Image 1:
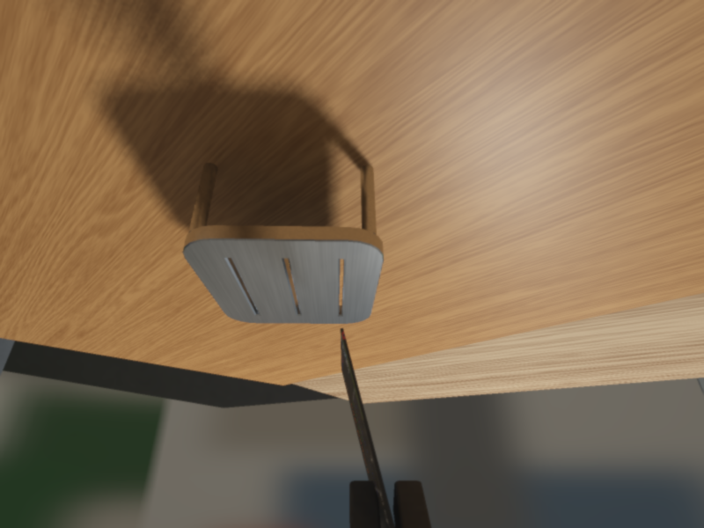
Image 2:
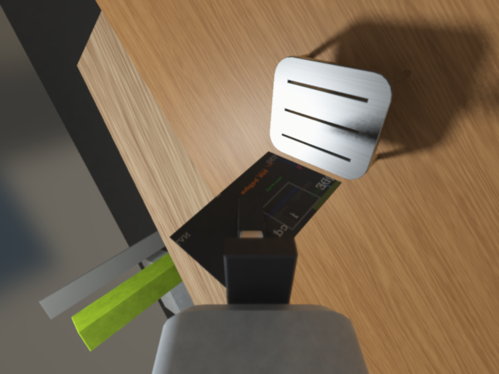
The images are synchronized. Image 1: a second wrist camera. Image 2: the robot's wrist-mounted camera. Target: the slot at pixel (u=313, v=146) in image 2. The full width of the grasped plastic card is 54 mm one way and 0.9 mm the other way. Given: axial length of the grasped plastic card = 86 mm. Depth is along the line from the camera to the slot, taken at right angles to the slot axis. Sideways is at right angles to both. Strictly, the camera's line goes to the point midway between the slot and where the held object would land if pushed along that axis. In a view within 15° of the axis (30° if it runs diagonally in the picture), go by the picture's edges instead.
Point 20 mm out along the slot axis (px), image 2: [297, 156]
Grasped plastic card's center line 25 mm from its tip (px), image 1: [360, 426]
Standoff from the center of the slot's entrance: 26.9 mm
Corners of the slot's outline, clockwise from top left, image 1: [340, 261], [344, 261], [341, 315], [338, 315]
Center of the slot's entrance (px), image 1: [341, 292]

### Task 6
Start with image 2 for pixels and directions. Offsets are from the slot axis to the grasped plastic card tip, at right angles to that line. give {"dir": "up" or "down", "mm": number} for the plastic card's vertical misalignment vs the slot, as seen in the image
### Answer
{"dir": "down", "mm": 6.6}

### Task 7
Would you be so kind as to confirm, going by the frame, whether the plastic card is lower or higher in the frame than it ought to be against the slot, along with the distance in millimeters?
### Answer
Lower, 6.6 mm
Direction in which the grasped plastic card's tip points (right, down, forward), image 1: [-0.24, -0.86, 0.44]
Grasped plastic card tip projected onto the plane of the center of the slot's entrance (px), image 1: [342, 283]
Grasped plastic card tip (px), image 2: [301, 165]

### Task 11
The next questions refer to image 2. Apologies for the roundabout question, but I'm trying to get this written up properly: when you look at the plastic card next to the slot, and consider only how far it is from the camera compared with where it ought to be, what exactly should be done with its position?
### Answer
Move it farther from the camera

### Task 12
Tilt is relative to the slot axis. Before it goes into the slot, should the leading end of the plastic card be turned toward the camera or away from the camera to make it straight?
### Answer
away

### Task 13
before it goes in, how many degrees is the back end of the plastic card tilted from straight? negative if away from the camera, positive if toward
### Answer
-11°
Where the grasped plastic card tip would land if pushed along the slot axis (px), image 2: [323, 150]

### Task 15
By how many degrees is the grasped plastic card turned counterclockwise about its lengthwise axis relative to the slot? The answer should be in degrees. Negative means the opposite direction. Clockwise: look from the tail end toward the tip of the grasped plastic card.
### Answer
1

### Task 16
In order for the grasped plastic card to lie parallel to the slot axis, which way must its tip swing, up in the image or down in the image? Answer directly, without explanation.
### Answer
Down

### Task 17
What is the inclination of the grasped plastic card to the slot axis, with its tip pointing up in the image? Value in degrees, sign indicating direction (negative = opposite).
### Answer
9
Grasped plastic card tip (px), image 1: [341, 352]
